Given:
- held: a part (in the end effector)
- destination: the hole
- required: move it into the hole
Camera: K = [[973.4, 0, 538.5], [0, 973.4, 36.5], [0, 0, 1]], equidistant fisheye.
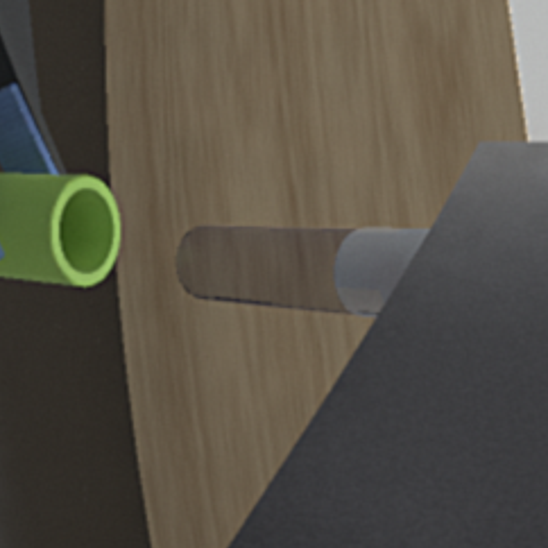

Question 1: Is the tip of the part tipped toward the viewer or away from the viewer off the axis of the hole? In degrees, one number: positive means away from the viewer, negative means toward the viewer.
18

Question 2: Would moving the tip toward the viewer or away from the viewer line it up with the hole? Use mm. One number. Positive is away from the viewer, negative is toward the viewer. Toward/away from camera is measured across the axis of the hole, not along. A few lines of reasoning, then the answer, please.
Tip at (202, 262), hole at (87, 231)
Gap along the axis ≈ 23.2 mm
Pushed straight in, it lands at (110, 255)
Its miss has a component of 24.2 px away from the viewer
Scale that way ≈ 3.19 px/mm
Offset = 24.2 / 3.19 = 7.6 mm
So: -7.6

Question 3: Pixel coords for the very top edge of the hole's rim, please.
(89, 188)

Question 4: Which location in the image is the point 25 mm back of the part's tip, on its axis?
(289, 268)

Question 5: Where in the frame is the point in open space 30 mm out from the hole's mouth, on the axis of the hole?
(210, 238)
